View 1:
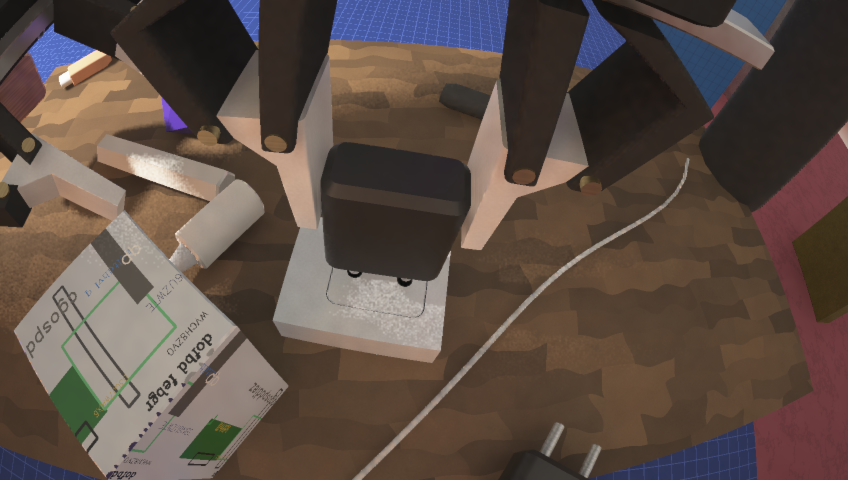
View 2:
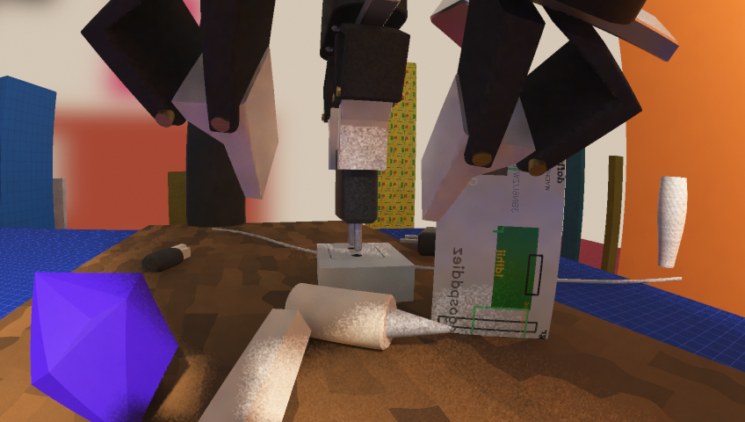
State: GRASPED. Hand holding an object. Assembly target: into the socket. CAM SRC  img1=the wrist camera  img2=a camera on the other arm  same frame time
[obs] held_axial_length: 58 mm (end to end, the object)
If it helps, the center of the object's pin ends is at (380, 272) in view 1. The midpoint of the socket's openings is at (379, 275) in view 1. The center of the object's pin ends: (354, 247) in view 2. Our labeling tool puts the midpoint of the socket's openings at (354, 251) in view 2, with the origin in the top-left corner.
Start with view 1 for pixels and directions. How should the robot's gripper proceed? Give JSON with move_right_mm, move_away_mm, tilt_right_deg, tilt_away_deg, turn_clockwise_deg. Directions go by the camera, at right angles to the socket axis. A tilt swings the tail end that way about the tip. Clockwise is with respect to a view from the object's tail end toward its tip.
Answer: {"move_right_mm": -0.1, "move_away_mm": 0.2, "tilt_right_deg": -2, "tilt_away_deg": 0, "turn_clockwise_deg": 3}
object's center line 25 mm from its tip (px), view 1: (386, 238)
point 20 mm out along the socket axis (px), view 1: (382, 249)
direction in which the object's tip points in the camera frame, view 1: [-0.17, 0.51, 0.84]
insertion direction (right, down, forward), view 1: [-0.14, 0.51, 0.85]
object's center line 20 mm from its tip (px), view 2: (355, 212)
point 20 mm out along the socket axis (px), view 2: (354, 216)
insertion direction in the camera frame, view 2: [-0.02, 0.99, 0.10]
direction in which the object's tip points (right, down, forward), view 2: [-0.01, 1.00, 0.07]
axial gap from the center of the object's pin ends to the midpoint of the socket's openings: 2.5 mm
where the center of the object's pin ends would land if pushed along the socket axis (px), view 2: (354, 251)
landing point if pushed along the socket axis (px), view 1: (379, 275)
